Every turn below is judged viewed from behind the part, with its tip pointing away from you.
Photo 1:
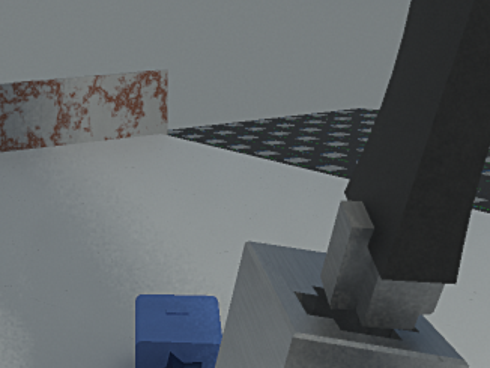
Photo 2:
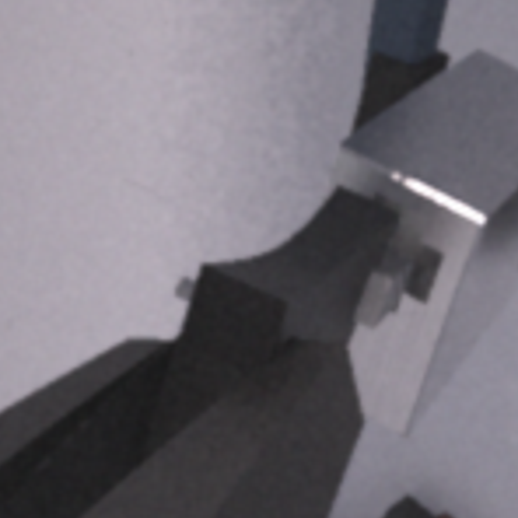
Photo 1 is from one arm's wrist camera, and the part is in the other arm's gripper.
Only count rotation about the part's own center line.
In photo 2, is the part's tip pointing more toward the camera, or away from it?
away
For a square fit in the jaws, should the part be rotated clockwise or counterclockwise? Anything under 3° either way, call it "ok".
counterclockwise
